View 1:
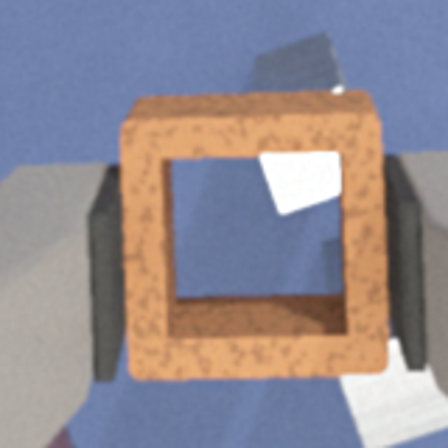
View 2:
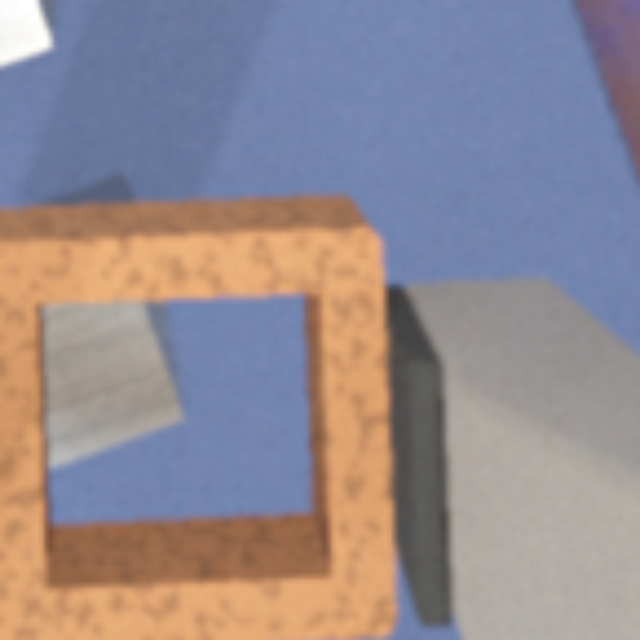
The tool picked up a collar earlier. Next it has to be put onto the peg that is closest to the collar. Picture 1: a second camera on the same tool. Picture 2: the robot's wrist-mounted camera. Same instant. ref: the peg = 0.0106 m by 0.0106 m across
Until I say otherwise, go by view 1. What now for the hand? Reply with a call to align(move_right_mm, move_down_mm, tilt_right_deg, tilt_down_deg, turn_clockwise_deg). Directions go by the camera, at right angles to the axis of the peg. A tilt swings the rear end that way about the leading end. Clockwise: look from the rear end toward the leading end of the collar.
align(5.7, -2.8, 0, 0, -18)
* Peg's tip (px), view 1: [311, 150]
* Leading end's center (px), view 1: [256, 211]
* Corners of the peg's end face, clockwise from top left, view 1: [248, 119], [340, 87], [374, 180], [281, 212]
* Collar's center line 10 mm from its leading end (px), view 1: [254, 245]
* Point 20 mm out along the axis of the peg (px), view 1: [316, 205]
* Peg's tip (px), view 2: [86, 373]
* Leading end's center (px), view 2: [176, 387]
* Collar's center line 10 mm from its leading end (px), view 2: [184, 439]
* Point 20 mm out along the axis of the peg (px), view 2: [84, 471]
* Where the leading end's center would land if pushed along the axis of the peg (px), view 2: [168, 332]
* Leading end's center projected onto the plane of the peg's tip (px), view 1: [258, 175]
